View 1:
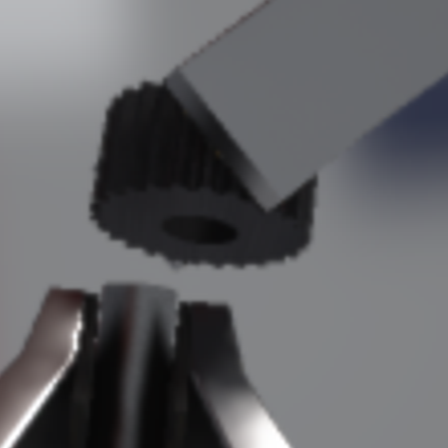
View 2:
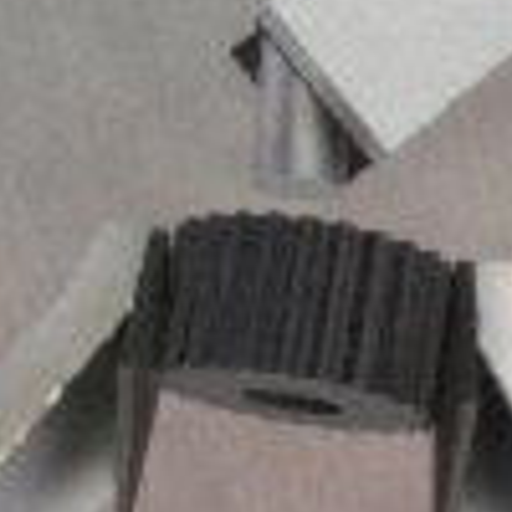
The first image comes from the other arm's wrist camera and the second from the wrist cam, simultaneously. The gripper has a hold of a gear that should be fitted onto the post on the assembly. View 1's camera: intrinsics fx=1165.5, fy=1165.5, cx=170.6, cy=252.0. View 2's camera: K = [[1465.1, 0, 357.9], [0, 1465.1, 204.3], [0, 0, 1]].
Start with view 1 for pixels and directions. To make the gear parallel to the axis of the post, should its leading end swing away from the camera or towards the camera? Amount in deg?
away, 7°

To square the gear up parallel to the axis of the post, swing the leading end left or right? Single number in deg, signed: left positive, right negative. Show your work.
Leading end at (199,230)
10 mm back along its center line: (207,170)
If it were straight, that would be at (204,167)
The difference has a component of 3.2 px right
At about 6.49 px/mm, that's 3.2 / 6.49 = 0.5 mm
Its rear end leans asin(0.5 / 10) = 3° that way, so its leading end points left
Answer: -3

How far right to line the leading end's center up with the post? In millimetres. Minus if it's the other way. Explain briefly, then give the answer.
Leading end at (199,230), post at (140,290)
Gap along the axis ≈ 9.9 mm
Pushed straight on, it lands at (193,294)
Its miss has a component of 53.4 px right
Scale that way ≈ 6.65 px/mm
Offset = 53.4 / 6.65 = 8.0 mm
Answer: -8.0

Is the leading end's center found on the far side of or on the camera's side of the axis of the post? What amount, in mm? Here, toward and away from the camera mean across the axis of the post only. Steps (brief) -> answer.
View 1: leading end at (199,230), post at (140,290)
View 2: leading end at (316,257), post at (298,188)
Let g be the gap along the axis, d the offset away from view 1's camera, and s the offset to the right in view 1
s ≈ 8.0 mm
In view 1 it looks 9.9 mm out along the axis: 0.98 g - 0.17 d = 9.9
In view 2 it looks 2.7 mm across the axis (right is positive): -0.96 d + 0.27 s = 2.7
Solving: g = 10.0 mm, d = -0.6 mm
Answer: camera's side, 0.6 mm
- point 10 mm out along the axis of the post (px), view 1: (146,225)
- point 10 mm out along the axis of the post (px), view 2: (293,268)
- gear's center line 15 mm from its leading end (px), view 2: (295,383)
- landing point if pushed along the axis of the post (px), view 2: (321,175)

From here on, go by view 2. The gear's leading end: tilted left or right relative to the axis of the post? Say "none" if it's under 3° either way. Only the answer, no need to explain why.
right

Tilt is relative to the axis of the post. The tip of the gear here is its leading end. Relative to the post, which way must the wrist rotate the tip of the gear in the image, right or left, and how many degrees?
Left, 6 degrees
